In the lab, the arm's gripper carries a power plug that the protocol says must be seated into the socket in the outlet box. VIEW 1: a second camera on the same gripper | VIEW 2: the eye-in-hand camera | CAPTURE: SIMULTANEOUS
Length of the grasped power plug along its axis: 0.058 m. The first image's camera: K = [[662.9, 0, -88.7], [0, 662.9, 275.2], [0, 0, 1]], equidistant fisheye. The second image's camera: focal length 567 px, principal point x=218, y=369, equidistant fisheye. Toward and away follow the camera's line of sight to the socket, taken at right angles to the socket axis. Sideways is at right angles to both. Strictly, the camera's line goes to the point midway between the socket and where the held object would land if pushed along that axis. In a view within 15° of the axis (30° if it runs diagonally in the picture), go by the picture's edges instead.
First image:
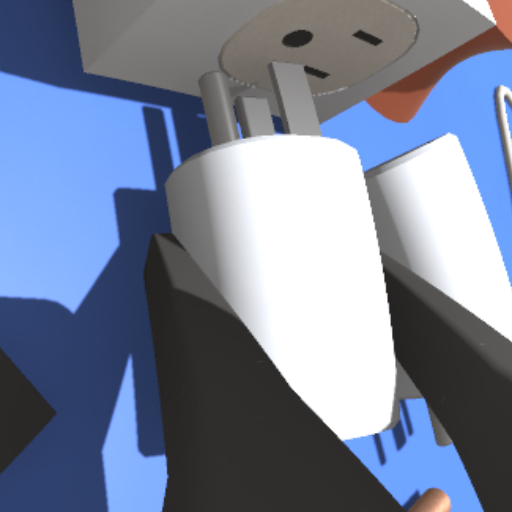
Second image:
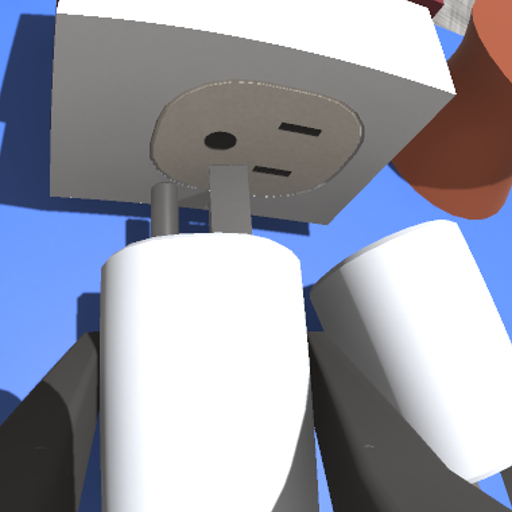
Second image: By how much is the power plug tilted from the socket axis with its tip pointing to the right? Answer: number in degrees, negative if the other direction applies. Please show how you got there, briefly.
Tip at x=197, y=186
50 mm back along its center line: x=208, y=475
If it were straight, that would be at x=200, y=475
The difference has a component of 8.1 px to the right
At about 6.52 px/mm, that's 8.1 / 6.52 = 1.2 mm
Its rear end leans asin(1.2 / 50) = 1° that way, so its tip points to the left
So: -1
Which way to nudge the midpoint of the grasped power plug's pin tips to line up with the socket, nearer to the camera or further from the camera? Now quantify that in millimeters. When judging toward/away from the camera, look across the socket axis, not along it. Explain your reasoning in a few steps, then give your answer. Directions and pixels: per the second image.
The second image: tip at x=197, y=186, socket at x=255, y=146
The first image: tip at x=241, y=79, socket at x=321, y=48
Let g be the gap along the axis, d the offset away from the second image's camera, and s the offset to the right in the second image
s ≈ -10.0 mm
In the second image it looks 6.4 mm out along the axis: 0.82 g + 0.58 d + 0.04 s = 6.4
In the first image it looks -14.8 mm across the axis (right is positive): -0.63 d + 0.78 s = -14.8
Solving: g = 0.4 mm, d = 11.1 mm
So: Nearer, 11.1 mm
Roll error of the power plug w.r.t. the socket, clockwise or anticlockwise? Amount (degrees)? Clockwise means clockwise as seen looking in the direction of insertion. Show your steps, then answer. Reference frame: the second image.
Across its tip, its midline runs from x=151, y=188 to x=243, y=184
Matched to the socket, that would run from x=151, y=182 to x=241, y=190
So it's rolled about 14° anticlockwise
So: Anticlockwise, 14°
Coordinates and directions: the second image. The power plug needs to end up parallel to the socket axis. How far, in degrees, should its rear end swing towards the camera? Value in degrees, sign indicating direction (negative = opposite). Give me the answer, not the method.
0
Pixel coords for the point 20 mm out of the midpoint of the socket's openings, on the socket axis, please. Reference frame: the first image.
x=352, y=165
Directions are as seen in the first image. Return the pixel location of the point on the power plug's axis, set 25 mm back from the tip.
x=273, y=223
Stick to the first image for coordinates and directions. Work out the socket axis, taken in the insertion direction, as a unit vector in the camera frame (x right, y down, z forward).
[-0.02, -0.97, 0.23]
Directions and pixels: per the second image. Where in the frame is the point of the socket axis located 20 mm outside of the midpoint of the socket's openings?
x=262, y=258
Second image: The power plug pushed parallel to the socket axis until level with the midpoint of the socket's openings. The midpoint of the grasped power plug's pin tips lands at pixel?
x=197, y=184
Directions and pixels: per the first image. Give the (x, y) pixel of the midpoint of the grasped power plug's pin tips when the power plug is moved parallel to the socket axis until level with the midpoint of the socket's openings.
x=241, y=77
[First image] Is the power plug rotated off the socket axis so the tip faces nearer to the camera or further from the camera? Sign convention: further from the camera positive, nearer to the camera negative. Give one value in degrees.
-1
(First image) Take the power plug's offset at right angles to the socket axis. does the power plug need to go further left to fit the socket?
no
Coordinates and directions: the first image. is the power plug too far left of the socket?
yes
